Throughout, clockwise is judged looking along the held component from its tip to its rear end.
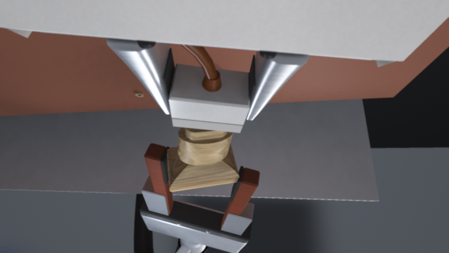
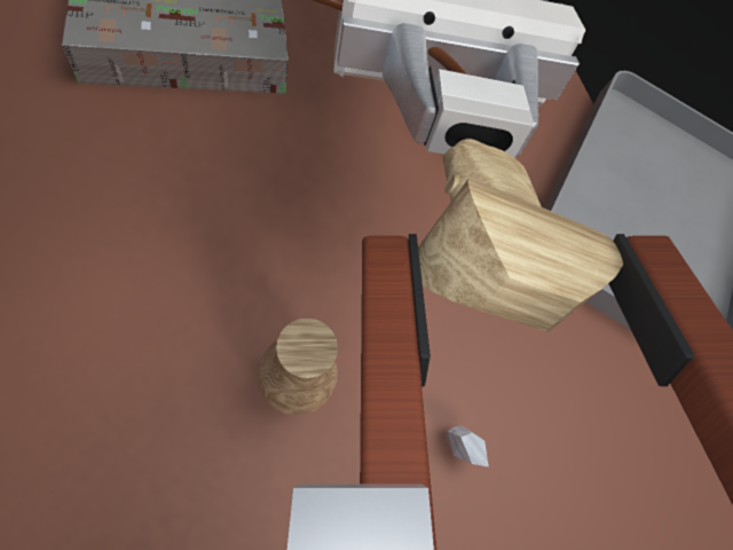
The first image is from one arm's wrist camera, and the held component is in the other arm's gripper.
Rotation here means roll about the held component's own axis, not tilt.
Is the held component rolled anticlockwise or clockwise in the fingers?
Anticlockwise
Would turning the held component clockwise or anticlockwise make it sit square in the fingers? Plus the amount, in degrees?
Clockwise, 25 degrees
